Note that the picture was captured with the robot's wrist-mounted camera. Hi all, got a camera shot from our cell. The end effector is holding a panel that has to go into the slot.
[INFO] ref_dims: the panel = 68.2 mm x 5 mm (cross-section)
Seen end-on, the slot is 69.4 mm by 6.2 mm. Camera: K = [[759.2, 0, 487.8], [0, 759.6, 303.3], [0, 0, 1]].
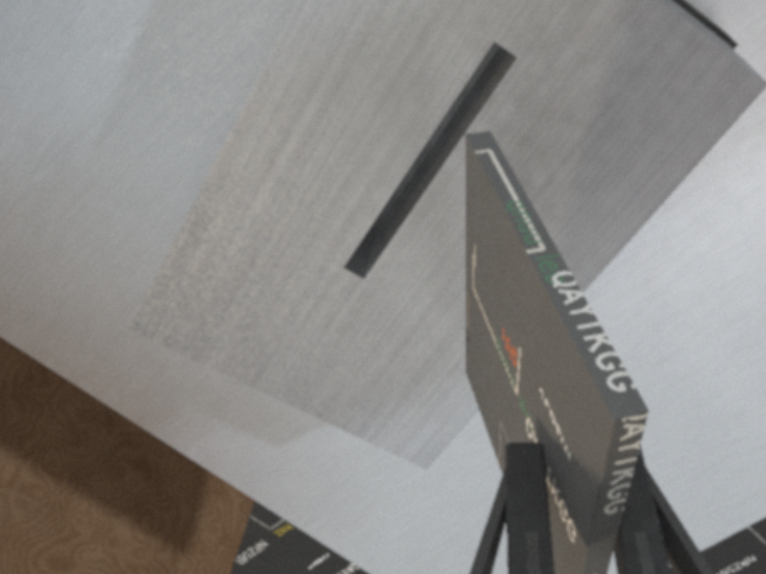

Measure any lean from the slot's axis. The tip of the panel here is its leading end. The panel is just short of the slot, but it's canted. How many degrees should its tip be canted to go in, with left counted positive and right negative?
-17°
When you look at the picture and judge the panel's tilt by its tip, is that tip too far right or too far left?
The tip is too far left.
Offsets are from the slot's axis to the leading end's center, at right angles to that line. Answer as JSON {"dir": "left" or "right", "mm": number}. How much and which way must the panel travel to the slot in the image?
{"dir": "left", "mm": 14.3}
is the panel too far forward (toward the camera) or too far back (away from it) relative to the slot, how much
too far back, 12.3 mm
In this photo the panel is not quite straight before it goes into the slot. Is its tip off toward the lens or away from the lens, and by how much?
Toward the lens, 7°
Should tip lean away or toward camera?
away
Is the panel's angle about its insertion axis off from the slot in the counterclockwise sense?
Yes.
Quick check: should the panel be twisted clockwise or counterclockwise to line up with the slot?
clockwise
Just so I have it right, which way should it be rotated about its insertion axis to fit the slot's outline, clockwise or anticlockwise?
Clockwise
